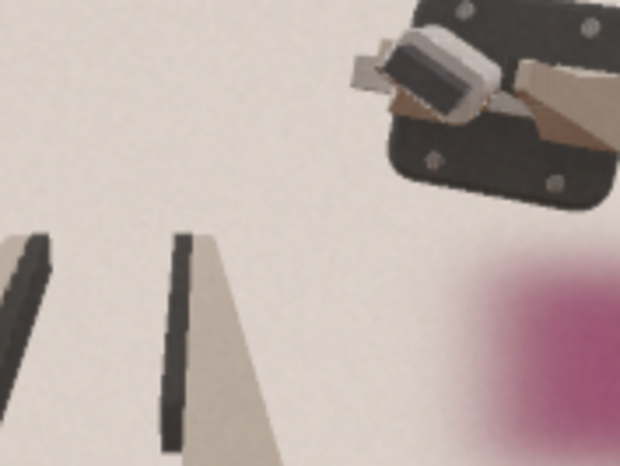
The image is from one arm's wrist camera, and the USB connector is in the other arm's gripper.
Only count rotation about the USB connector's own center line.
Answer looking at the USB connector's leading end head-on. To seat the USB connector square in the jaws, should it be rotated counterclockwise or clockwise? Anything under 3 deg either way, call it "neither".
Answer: Counterclockwise

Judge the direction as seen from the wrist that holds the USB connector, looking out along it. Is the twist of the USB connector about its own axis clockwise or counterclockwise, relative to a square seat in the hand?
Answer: Counterclockwise

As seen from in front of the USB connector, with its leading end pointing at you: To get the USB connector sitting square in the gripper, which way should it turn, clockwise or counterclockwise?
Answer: Counterclockwise

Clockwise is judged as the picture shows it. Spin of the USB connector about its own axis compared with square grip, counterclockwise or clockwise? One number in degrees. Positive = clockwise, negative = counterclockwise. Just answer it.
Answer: 25.8
